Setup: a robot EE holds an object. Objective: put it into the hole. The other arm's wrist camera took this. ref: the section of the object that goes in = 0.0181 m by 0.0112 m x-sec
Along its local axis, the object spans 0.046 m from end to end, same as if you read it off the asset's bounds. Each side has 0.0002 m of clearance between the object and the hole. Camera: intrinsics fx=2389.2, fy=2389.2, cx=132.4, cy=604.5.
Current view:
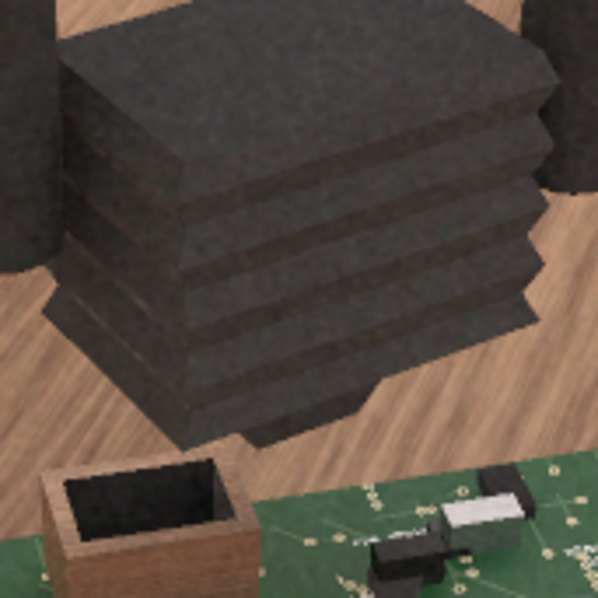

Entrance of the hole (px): (148, 499)
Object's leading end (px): (287, 413)
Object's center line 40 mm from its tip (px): (288, 101)
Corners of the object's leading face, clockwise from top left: (218, 414), (317, 378), (357, 413), (256, 450)
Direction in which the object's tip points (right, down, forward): [0.04, 0.77, 0.64]
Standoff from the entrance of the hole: 9.3 mm
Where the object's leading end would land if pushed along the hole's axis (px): (285, 476)
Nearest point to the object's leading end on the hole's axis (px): (147, 436)
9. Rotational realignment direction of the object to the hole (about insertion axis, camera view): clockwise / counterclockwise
clockwise
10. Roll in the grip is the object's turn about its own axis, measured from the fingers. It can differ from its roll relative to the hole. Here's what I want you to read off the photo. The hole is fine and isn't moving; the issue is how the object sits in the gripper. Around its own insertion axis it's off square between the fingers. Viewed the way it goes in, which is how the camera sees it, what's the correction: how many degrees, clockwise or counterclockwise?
17 degrees clockwise
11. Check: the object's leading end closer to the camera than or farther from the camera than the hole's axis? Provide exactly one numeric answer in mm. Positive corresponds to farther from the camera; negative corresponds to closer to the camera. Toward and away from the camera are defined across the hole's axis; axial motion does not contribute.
4.6
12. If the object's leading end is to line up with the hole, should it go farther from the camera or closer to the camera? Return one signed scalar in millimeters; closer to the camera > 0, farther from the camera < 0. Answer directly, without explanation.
4.6
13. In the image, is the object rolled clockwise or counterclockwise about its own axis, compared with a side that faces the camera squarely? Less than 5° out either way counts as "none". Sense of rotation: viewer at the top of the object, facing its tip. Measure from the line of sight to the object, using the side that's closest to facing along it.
Counterclockwise
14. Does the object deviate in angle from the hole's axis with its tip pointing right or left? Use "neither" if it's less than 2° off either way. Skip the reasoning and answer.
neither
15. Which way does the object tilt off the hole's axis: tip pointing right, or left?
Right
